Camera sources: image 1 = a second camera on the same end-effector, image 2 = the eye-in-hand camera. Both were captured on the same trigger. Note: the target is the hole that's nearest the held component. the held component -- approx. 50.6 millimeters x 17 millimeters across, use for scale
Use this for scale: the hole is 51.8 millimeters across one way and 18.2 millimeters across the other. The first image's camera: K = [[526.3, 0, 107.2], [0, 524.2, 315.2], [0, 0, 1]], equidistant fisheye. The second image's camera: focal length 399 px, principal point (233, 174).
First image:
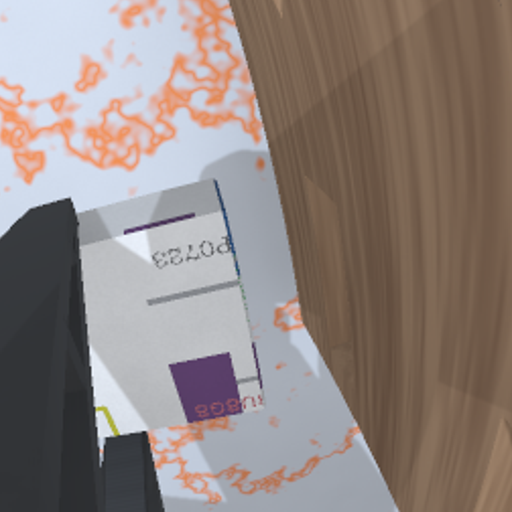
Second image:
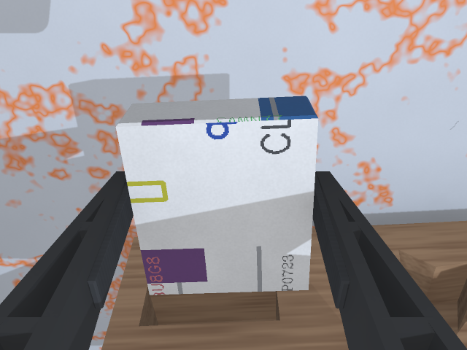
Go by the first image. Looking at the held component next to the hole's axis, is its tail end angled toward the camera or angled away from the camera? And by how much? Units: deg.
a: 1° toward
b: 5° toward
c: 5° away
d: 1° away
c
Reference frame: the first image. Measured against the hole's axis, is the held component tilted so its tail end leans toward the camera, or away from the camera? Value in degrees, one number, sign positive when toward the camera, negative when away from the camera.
-5
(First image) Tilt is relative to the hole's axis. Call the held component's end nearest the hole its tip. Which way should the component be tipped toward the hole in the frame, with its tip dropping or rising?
rising
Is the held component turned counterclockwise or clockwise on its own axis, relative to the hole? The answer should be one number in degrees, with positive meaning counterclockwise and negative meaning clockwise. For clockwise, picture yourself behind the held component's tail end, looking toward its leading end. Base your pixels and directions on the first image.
0
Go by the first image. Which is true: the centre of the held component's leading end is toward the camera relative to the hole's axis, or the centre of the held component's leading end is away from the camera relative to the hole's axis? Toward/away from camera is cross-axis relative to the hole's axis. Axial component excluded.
Toward
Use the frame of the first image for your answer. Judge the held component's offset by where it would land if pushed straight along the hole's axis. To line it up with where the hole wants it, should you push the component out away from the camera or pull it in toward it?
Push out
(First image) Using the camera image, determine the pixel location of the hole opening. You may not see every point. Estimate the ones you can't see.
(333, 288)
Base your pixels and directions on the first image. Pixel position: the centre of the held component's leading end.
(245, 299)
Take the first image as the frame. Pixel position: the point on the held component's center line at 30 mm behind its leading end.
(112, 328)
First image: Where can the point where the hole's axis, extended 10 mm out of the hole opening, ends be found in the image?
(295, 300)
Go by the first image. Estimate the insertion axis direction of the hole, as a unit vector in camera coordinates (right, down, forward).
[0.94, -0.29, -0.17]
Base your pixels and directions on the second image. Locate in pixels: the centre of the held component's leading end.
(229, 275)
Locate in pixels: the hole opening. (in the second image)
(210, 302)
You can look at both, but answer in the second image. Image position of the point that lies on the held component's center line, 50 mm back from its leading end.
(219, 139)
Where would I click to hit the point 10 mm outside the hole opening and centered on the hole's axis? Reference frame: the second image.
(207, 285)
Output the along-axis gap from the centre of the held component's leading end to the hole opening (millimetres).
22.4 mm
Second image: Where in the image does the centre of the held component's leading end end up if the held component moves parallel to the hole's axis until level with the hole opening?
(233, 316)
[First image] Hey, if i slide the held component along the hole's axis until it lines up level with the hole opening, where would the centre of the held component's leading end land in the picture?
(340, 269)
